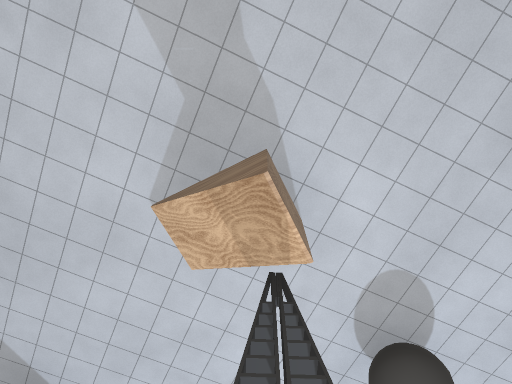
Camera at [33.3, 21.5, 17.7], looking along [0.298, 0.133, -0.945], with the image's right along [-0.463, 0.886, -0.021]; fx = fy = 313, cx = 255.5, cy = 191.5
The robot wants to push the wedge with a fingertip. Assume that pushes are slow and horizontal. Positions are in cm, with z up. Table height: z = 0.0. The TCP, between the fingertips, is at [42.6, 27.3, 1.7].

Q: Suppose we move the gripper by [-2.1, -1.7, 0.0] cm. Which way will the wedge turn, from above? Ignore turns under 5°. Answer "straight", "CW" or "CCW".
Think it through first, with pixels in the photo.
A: The push goes from [275, 276] to [267, 236].
In the photo, it goes mostly up.
The center of mass is at [241, 215].
The push's line passes right of the center of mass.
Pushing up, right of the center of mass, turns it counterclockwise.
Answer: CCW

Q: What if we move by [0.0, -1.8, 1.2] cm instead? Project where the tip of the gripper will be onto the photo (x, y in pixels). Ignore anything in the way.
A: [247, 276]

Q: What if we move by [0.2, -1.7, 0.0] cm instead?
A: [248, 266]
